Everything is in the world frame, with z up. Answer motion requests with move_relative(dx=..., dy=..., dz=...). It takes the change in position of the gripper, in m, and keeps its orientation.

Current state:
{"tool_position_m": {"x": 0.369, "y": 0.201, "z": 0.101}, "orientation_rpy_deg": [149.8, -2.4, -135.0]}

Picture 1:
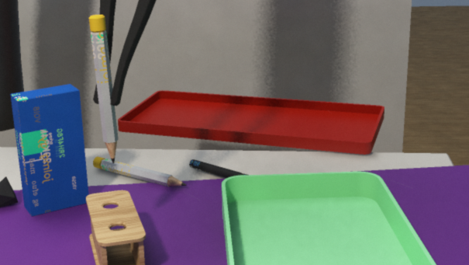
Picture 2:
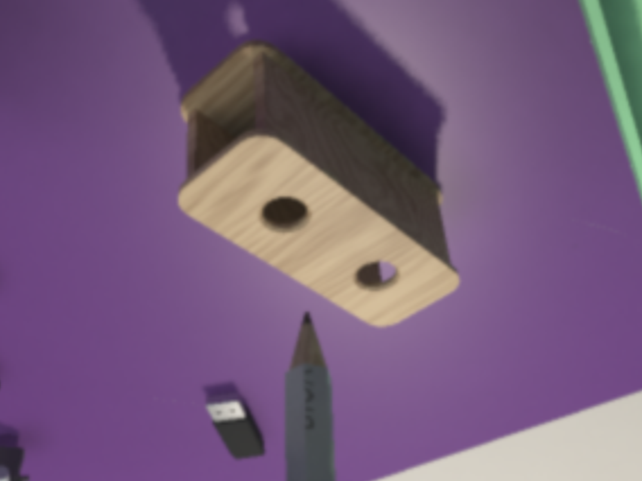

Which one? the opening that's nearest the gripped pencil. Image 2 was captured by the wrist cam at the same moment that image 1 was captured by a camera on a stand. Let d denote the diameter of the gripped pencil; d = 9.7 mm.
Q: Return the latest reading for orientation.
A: [149.8, -2.4, -135.0]
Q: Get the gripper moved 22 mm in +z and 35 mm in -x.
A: move_relative(dx=-0.035, dy=0.000, dz=0.022)
